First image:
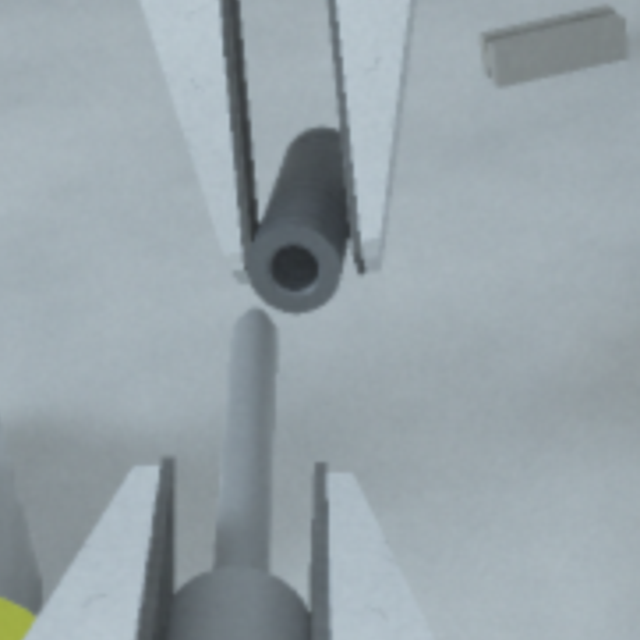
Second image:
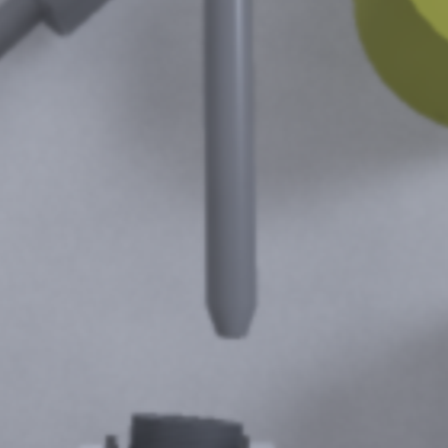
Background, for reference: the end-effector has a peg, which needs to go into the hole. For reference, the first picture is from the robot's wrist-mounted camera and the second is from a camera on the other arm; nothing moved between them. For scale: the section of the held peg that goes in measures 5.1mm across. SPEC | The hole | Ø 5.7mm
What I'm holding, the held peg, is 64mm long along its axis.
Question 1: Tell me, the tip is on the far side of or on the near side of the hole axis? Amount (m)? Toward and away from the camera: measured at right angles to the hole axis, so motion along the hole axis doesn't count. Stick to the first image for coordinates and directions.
far side, 0.0034 m
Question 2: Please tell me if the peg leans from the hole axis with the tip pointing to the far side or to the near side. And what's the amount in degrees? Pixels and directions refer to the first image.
near side, 4 degrees
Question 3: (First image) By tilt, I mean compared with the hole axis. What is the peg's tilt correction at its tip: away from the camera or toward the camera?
The tip needs 4° away from the camera.
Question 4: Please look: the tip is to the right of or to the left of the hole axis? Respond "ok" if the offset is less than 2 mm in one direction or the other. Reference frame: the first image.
left
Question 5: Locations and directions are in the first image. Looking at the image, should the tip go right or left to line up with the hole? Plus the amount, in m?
right, 0.0026 m
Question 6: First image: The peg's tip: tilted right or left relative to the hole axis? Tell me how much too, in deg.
left, 7 degrees
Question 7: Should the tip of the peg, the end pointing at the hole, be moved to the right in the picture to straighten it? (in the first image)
Yes
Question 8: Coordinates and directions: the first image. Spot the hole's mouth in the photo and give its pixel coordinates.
(294, 270)
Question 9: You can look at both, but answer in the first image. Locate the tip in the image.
(255, 319)
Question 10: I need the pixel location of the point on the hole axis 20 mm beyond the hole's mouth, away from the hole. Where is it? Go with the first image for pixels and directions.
(273, 344)
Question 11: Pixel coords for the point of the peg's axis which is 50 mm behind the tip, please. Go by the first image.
(239, 612)
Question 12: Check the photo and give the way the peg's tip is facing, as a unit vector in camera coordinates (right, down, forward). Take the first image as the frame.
[0.07, -0.43, 0.90]
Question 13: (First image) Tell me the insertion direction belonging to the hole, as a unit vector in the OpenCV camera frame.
[0.18, -0.34, 0.92]
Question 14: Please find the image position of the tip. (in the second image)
(231, 337)
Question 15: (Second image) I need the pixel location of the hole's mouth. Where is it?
(187, 419)
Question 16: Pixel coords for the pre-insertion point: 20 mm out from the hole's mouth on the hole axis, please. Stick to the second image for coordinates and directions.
(203, 214)
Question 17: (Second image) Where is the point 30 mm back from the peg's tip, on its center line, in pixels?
(228, 45)
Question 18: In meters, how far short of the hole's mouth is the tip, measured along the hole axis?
0.0083 m
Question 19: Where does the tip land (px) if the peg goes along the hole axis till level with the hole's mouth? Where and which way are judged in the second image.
(225, 421)
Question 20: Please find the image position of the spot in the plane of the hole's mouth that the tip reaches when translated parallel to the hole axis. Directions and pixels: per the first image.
(264, 289)
